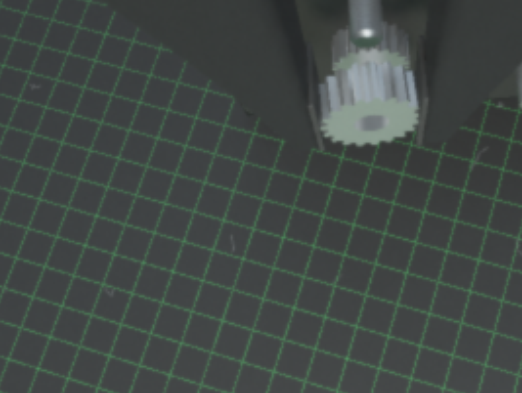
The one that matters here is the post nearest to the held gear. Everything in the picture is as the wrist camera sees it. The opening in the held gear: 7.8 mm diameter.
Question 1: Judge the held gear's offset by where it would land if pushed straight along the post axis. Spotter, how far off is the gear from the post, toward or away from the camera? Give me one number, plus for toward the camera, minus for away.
-2 mm
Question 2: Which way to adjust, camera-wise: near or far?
Near.
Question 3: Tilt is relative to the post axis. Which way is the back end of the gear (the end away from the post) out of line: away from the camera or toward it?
Toward it
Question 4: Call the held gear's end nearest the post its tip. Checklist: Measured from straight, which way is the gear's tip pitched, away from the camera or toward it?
The tip is pitched 5° away from the camera.
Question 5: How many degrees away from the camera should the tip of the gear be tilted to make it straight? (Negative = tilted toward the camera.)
-5°
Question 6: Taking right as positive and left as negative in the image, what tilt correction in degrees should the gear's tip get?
4°
